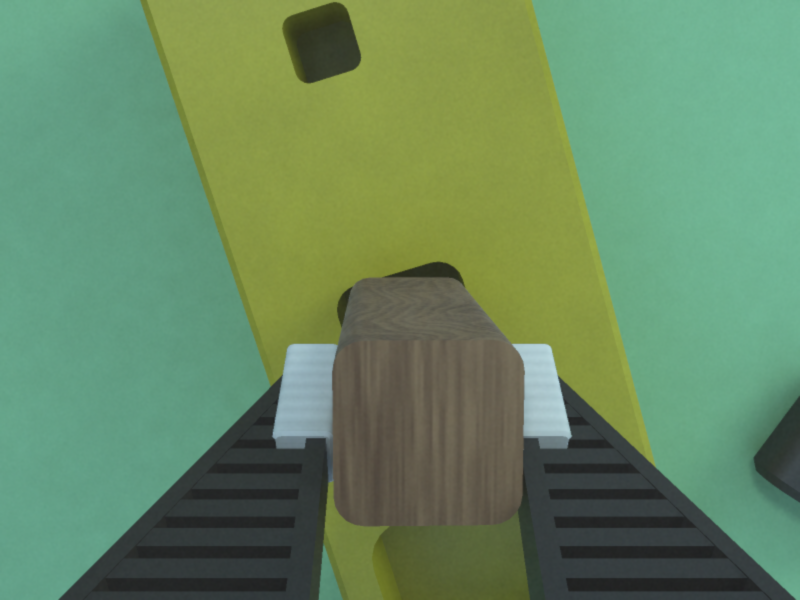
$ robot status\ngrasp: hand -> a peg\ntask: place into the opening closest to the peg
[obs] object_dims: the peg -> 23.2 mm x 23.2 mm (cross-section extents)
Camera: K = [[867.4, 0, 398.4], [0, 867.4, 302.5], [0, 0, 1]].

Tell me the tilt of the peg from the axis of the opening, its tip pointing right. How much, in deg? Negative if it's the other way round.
-1
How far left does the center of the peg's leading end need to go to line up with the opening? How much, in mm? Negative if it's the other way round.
-0.7
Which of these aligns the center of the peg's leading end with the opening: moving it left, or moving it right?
right
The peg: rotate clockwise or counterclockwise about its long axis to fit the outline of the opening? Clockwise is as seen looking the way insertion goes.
counterclockwise
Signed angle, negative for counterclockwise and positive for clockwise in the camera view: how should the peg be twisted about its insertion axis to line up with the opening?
-17°
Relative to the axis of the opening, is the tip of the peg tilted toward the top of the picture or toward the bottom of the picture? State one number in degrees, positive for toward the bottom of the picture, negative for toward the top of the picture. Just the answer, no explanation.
2
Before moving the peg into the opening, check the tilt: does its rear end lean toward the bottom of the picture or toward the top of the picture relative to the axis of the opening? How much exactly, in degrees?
up, 2 deg
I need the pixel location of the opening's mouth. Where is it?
[411, 335]
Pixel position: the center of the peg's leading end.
[408, 335]
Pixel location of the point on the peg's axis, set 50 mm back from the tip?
[420, 395]
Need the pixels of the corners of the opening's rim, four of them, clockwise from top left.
[330, 292], [455, 255], [491, 377], [368, 413]
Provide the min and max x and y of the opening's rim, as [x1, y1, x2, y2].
[330, 255, 491, 413]
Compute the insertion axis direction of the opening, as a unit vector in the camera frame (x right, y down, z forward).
[0.00, -0.17, 0.99]
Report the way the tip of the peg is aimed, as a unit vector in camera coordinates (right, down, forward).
[-0.03, -0.14, 0.99]
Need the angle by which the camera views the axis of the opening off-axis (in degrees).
12 deg
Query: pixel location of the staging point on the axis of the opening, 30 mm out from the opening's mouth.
[414, 372]
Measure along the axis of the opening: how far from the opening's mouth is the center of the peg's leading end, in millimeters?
Unclear from nearly end-on: about 0 to 14 mm. A look from the side would help.
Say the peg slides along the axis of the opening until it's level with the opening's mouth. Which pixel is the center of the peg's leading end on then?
[408, 334]
